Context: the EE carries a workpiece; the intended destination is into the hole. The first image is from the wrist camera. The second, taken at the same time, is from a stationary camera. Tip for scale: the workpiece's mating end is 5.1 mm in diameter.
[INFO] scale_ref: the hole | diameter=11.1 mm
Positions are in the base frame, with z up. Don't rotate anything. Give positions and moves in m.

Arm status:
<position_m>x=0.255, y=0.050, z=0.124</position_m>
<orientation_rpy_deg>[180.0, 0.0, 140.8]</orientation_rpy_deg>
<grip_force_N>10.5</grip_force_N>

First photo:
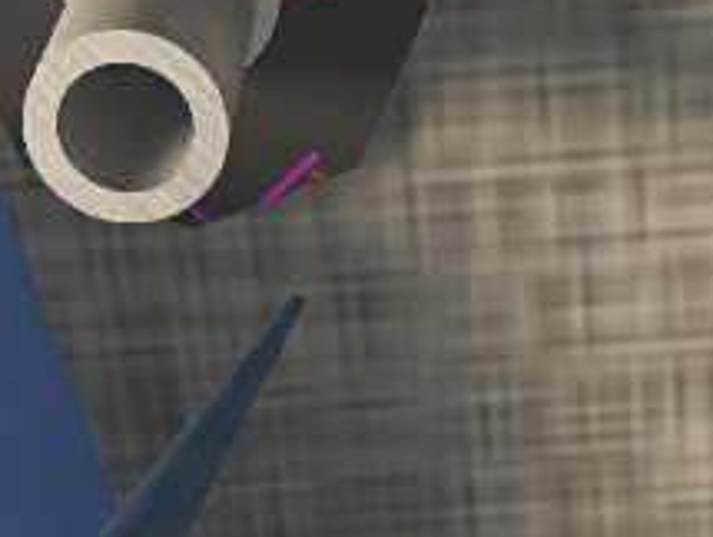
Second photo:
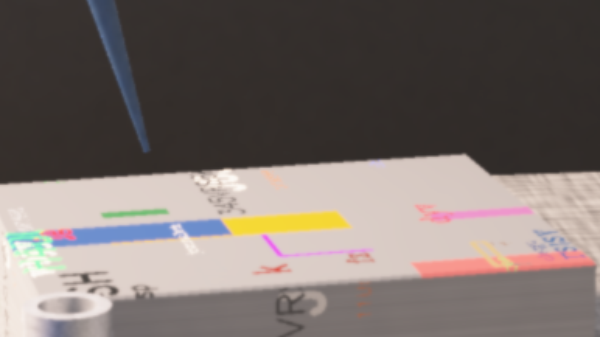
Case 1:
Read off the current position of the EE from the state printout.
x=0.255, y=0.050, z=0.124
